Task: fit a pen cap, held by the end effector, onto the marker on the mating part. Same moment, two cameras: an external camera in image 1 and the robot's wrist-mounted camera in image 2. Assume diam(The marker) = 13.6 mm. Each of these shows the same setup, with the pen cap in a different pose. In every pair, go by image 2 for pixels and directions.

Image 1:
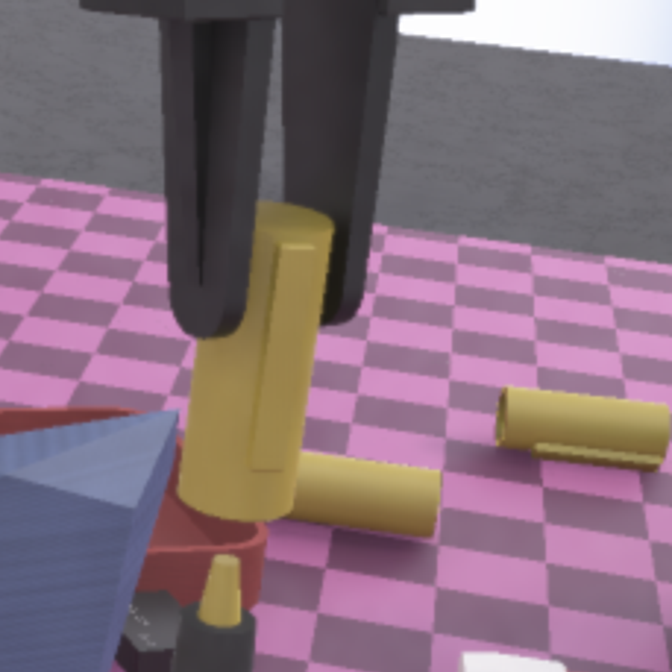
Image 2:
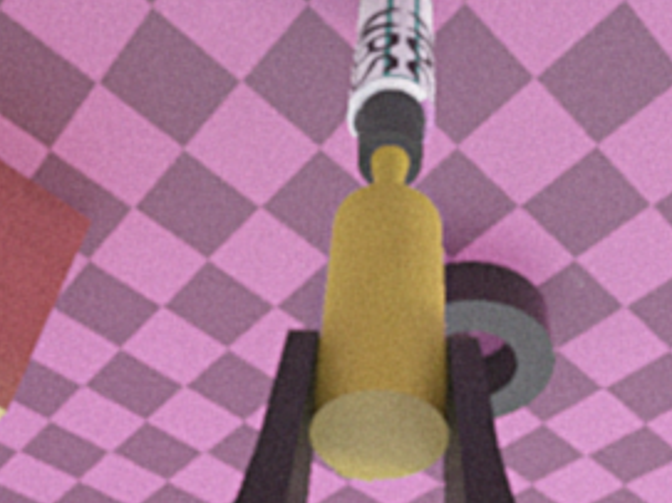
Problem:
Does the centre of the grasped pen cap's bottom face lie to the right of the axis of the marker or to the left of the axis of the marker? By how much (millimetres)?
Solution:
0.0 mm

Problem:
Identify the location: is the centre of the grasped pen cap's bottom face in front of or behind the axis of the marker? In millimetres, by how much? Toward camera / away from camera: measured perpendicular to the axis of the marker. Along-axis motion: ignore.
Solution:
0.0 mm
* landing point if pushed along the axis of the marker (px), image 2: [388, 193]
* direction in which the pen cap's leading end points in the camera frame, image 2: [0.03, -0.76, 0.65]

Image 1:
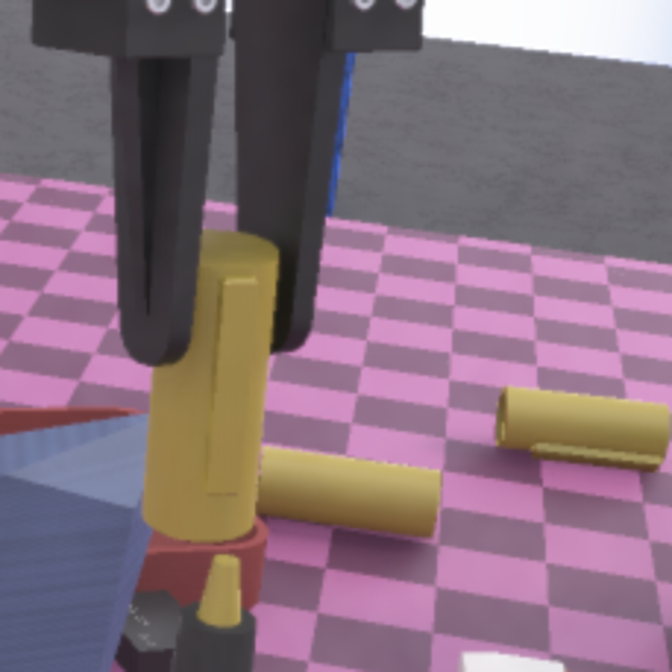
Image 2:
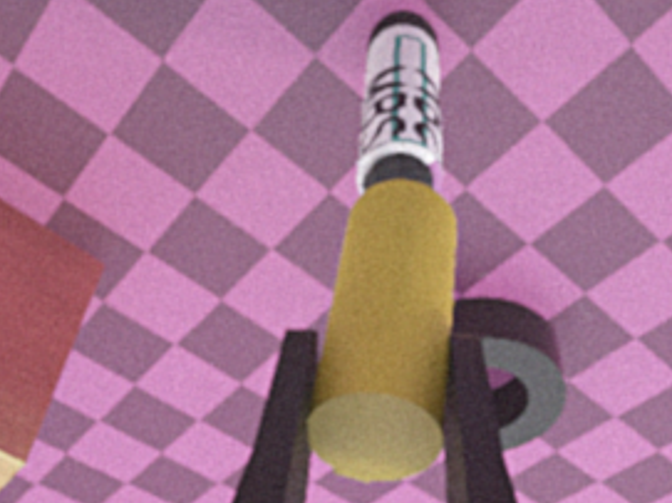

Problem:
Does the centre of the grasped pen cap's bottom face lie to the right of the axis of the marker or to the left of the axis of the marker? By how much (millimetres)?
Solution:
right, 0.6 mm

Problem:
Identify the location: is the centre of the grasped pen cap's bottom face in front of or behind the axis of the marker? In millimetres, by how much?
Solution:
in front, 9.5 mm
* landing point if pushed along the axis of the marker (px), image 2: [402, 215]
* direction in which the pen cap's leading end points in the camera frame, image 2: [0.10, -0.77, 0.63]

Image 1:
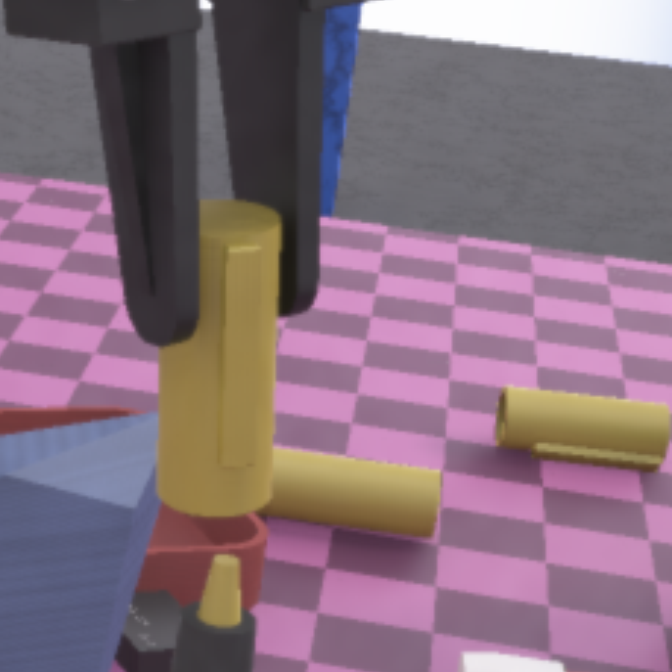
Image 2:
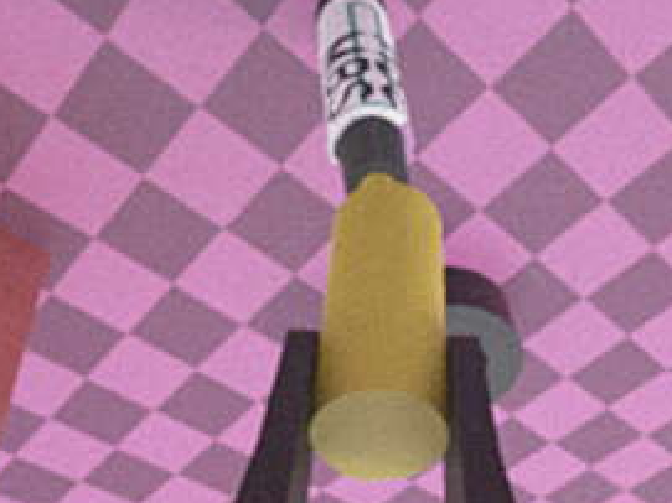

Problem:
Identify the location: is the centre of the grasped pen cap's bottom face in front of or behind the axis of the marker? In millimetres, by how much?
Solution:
in front, 5.1 mm
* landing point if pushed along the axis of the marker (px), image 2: [382, 196]
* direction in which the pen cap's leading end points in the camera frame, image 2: [0.03, -0.76, 0.65]

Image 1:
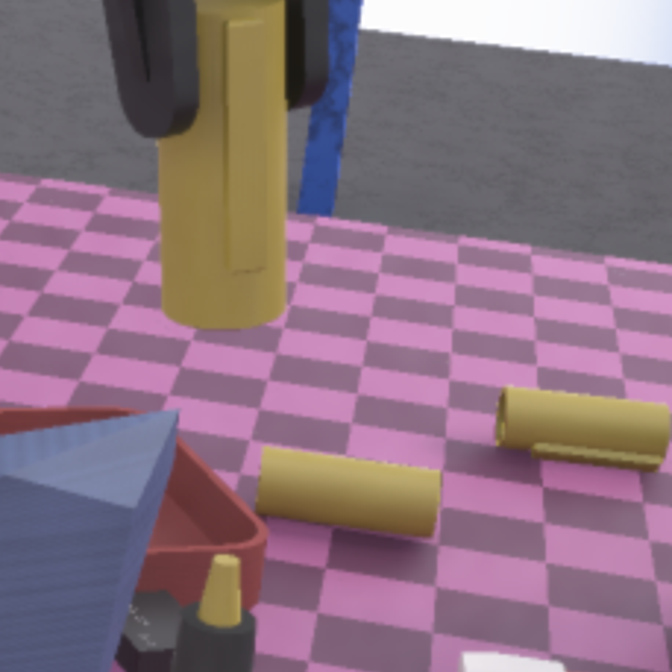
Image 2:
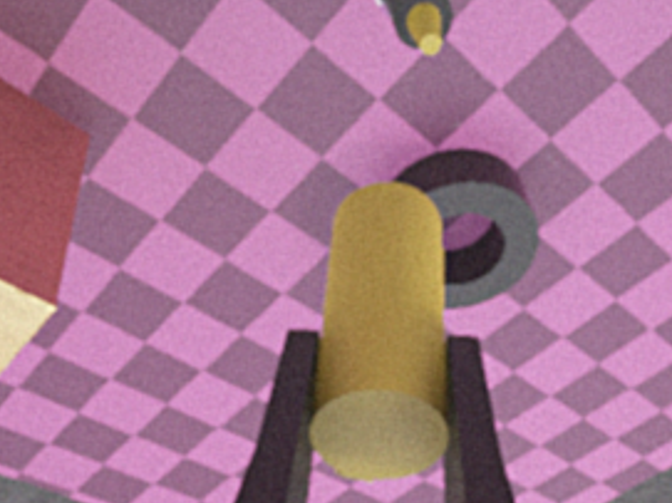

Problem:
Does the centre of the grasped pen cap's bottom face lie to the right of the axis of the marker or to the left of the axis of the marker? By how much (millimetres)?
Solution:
left, 15.0 mm

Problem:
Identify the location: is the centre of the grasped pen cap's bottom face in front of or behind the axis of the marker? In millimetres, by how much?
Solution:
behind, 4.4 mm
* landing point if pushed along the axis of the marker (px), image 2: [362, 86]
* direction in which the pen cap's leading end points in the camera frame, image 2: [0.03, -0.76, 0.65]
